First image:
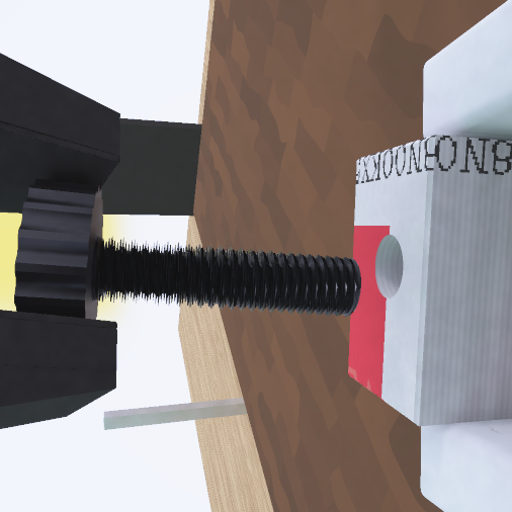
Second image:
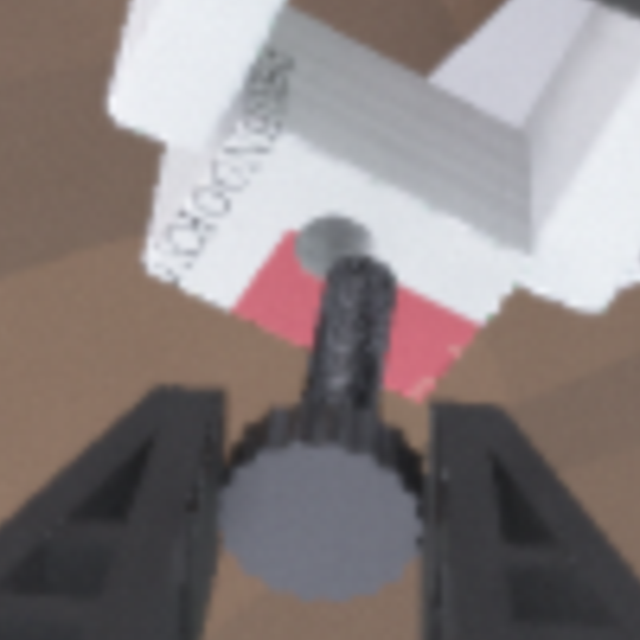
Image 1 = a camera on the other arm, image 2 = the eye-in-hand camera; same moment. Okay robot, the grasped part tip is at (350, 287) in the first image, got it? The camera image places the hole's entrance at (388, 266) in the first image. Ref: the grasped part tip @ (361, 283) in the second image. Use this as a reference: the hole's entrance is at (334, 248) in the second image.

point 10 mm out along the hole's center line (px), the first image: (295, 265)
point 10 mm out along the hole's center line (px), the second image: (328, 324)
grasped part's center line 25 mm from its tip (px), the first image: (83, 267)
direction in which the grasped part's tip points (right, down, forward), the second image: [0.08, -0.55, 0.83]
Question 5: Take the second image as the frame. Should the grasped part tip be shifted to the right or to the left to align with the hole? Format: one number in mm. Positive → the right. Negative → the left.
-2.3
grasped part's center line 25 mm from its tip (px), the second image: (325, 487)
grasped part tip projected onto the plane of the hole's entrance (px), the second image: (363, 249)
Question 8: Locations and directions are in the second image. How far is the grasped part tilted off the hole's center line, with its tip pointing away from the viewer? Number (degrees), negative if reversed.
1
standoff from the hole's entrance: 4.6 mm
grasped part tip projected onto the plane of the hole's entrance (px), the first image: (392, 287)
